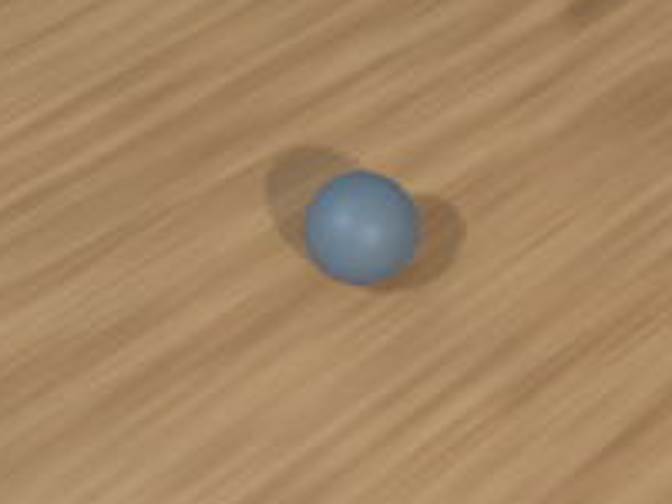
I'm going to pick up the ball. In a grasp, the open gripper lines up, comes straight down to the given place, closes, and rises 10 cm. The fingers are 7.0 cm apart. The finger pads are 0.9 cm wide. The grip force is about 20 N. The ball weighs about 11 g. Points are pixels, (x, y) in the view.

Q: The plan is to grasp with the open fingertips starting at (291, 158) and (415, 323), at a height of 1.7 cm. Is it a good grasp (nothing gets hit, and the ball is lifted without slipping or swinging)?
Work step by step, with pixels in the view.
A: Way in: clear.
The fingers overlap it by 1.6 cm from their tips.
Width at the pads: 3.2 cm
Once gripped, the pads press on it about 10° from head-on.
Weight: about 11 g
Center of mass: (361, 228), 0.4 cm horizontally from the middle of where it's gripped
The pads can hold that.
Answer: Yes.
